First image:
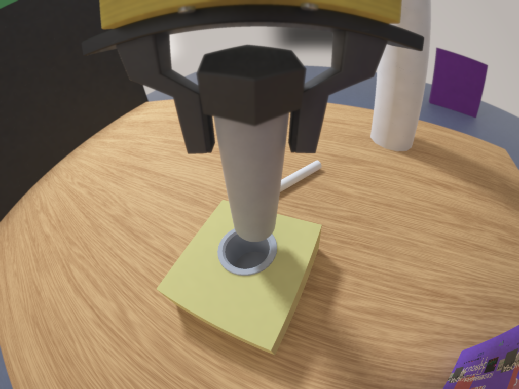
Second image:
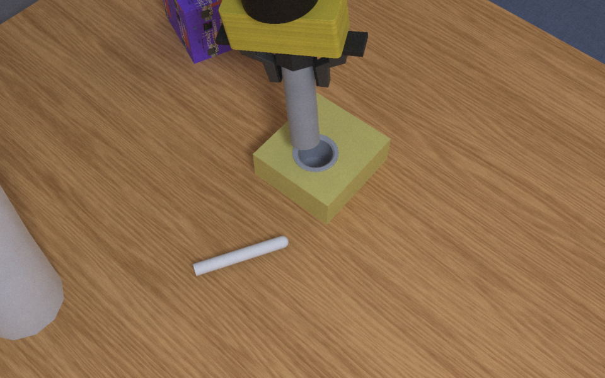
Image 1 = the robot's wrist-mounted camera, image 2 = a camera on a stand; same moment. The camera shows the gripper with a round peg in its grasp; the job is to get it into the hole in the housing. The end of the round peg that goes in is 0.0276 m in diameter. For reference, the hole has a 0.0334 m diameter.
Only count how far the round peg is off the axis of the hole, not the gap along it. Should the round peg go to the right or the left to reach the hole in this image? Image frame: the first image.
The left

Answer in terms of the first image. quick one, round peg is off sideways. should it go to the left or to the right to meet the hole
to the left

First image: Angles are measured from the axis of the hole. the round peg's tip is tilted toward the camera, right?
no

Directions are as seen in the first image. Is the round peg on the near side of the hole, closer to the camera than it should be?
No

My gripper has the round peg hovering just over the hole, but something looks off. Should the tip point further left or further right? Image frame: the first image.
Further right.

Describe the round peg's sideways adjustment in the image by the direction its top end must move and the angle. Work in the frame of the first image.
Left, 5°

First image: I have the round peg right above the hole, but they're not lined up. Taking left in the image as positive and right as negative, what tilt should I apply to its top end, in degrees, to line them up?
5°
